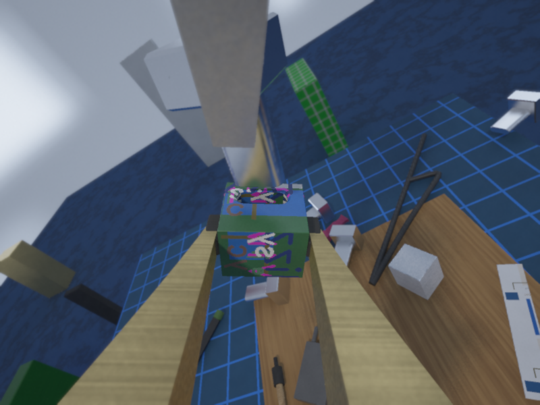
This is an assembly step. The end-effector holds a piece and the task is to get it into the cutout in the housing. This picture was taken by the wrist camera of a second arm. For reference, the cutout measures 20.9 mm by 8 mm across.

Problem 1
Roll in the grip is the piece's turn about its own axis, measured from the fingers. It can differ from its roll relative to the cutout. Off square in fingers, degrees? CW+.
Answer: +20°
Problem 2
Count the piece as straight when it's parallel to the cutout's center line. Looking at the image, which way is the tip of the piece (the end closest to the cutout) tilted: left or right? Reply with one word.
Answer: right
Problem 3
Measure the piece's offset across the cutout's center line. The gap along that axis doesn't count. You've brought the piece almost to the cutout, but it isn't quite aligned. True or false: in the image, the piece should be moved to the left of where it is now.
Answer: False
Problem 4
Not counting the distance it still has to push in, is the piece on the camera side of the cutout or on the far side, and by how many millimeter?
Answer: On the camera side, 4 mm.
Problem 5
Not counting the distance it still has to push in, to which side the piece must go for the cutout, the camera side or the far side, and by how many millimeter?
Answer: To the far side, 4 mm.
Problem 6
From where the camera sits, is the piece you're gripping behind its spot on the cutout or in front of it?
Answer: In front
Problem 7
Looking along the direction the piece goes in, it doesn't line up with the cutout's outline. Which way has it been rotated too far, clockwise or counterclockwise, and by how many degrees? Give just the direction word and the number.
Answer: clockwise 20
